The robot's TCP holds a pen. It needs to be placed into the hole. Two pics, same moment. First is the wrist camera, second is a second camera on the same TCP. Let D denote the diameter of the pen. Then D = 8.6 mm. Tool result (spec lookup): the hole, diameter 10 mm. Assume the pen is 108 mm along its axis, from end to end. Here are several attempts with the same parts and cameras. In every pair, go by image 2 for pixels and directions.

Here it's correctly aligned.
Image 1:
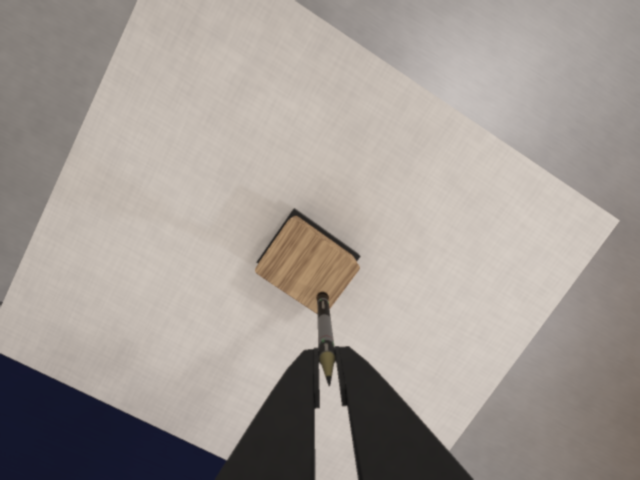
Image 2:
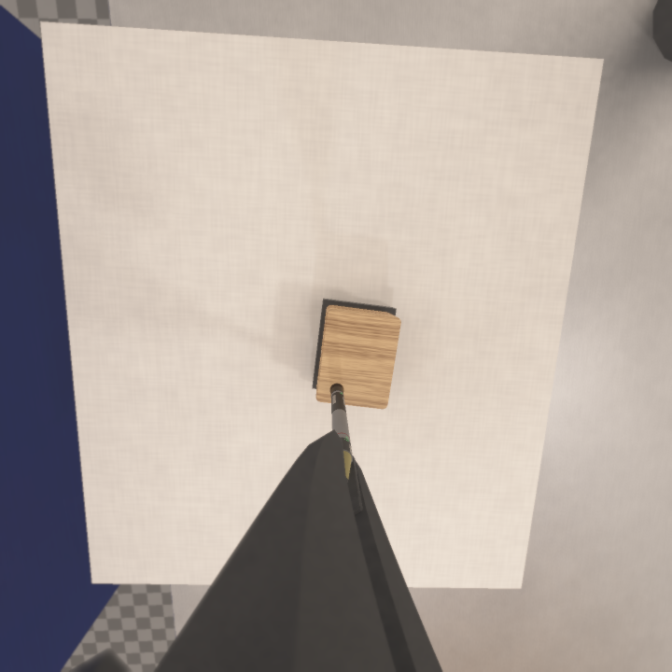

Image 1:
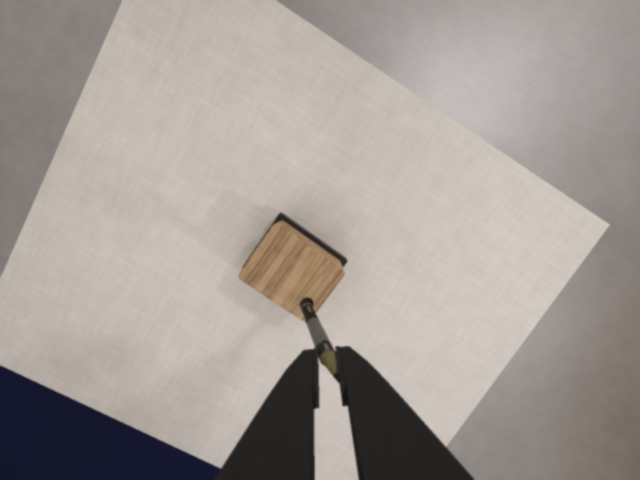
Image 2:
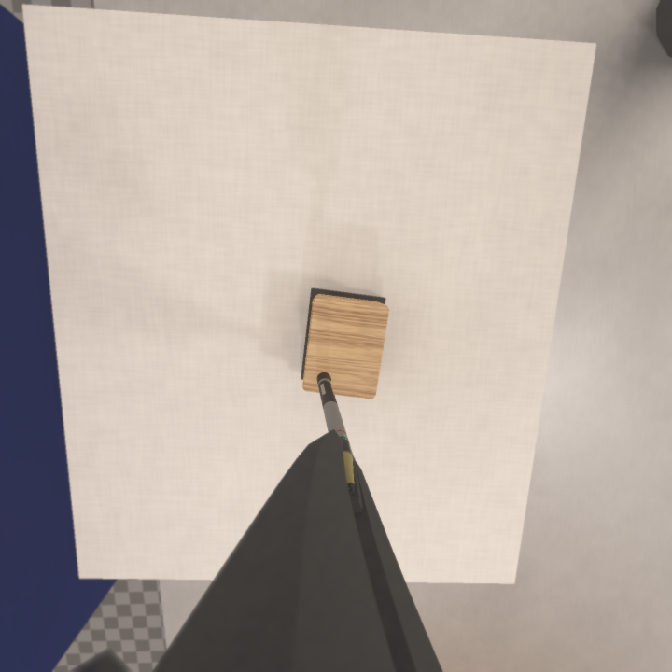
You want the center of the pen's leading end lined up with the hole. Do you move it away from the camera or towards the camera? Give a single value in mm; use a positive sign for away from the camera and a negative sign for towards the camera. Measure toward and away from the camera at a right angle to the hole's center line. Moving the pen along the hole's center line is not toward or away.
1.4
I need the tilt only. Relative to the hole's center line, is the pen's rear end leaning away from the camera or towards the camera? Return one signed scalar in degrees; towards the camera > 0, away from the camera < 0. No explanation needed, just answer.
-6.7
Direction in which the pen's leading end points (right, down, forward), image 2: [-0.14, -0.28, 0.95]

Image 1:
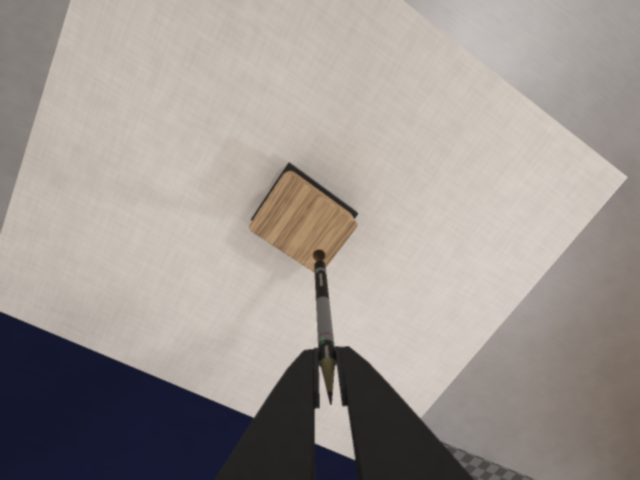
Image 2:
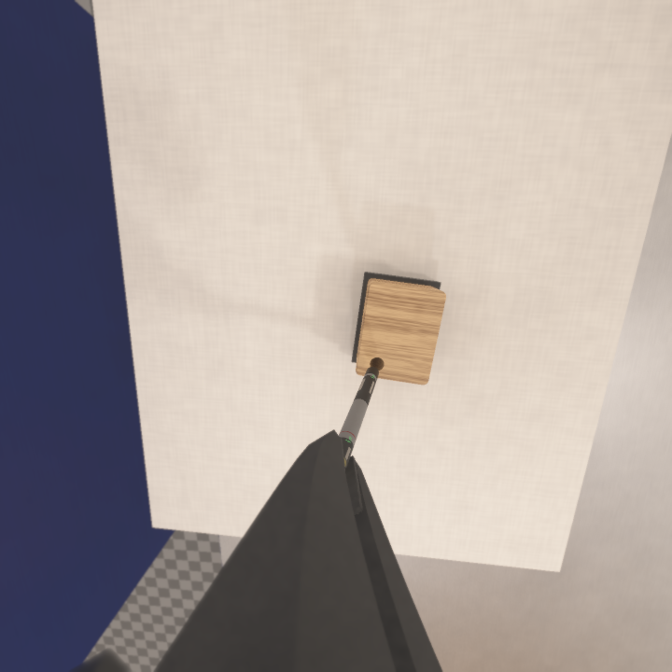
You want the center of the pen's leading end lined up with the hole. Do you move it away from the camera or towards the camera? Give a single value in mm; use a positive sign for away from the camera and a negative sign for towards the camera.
-1.6
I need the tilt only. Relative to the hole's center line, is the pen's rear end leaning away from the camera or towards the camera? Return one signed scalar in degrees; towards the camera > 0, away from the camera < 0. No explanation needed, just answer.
-6.0
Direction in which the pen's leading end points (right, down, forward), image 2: [0.27, -0.34, 0.90]
